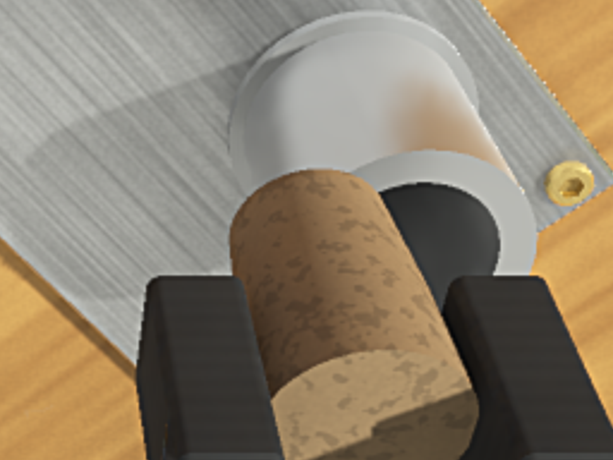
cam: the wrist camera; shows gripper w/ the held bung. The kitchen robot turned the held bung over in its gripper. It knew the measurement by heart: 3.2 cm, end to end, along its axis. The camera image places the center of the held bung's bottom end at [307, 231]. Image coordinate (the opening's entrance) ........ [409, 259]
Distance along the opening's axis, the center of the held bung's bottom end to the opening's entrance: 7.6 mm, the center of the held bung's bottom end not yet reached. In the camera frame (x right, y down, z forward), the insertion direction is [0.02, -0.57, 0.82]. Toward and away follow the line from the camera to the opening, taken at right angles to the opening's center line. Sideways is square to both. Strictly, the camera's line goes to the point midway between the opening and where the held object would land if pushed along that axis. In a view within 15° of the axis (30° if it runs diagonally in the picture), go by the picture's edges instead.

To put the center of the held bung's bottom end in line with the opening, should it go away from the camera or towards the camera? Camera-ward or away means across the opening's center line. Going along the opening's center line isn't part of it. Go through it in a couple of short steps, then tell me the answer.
Tip at [307, 231], opening at [409, 259]
Gap along the axis ≈ 7.6 mm
Pushed straight in, it lands at [295, 197]
Its miss has a component of 98.2 px towards the camera
Scale that way ≈ 6.84 px/mm
Offset = 98.2 / 6.84 = 14.4 mm
Answer: Away

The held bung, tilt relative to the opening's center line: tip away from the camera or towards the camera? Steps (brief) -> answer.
If it were straight, the held bung would be seen about 34° from end-on
It's seen about 41° from end-on
Its tail end leans 41 - 34 = 7° away from the camera, so its tip points towards the camera
Answer: Towards

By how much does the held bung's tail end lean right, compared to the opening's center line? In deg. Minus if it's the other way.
-2

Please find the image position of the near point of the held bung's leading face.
[283, 175]

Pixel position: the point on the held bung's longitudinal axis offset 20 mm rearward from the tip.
[342, 349]

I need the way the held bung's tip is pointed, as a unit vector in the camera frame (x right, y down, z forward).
[0.00, -0.66, 0.75]

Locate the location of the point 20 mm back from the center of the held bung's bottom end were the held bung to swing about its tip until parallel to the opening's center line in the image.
[342, 332]

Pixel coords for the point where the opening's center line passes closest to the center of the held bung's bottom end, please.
[425, 294]
